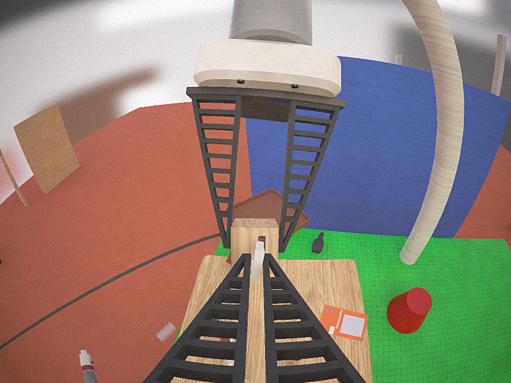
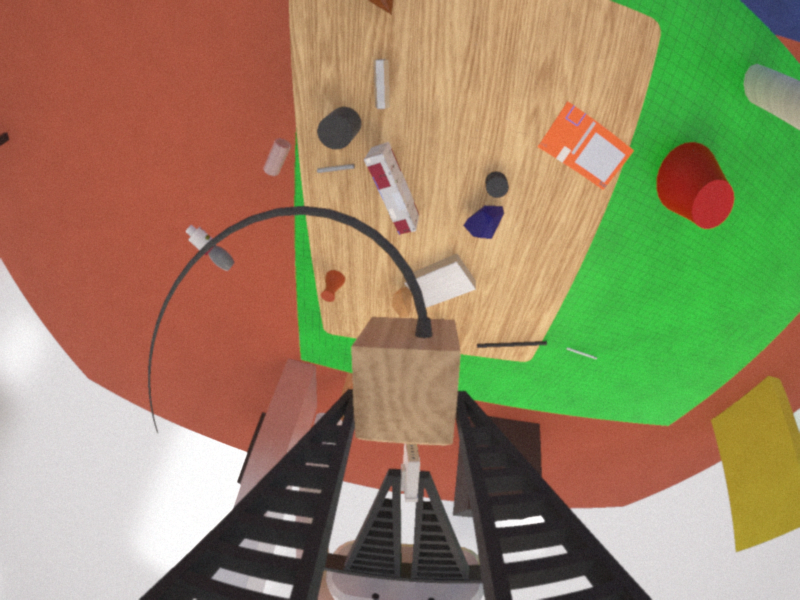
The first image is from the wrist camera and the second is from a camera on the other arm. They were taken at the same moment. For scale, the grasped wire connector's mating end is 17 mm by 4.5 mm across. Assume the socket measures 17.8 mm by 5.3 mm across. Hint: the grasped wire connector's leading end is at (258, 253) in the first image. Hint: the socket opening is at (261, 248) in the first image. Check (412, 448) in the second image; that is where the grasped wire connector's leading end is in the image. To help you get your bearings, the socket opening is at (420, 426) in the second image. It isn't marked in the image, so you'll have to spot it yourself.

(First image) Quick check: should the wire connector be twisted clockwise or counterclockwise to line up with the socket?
counterclockwise
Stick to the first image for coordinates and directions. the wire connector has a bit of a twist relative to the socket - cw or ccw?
cw
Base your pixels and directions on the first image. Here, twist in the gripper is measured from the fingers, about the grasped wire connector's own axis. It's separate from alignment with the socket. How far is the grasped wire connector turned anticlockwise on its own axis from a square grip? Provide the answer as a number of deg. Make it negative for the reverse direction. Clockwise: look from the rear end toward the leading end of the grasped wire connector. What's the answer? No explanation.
-9.9
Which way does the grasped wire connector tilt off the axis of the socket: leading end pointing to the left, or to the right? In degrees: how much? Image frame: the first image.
Right, 1.3 degrees
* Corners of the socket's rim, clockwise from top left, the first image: (258, 235), (265, 235), (265, 259), (257, 259)
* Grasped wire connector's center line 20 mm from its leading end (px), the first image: (257, 265)
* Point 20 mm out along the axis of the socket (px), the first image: (262, 258)
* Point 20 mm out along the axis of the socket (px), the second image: (417, 466)
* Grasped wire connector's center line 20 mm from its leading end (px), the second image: (409, 484)
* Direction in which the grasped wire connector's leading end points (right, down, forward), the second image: [0.03, -0.98, -0.19]
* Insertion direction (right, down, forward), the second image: [0.01, -0.98, -0.20]
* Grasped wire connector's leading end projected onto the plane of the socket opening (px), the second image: (412, 426)
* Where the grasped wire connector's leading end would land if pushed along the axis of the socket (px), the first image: (258, 248)
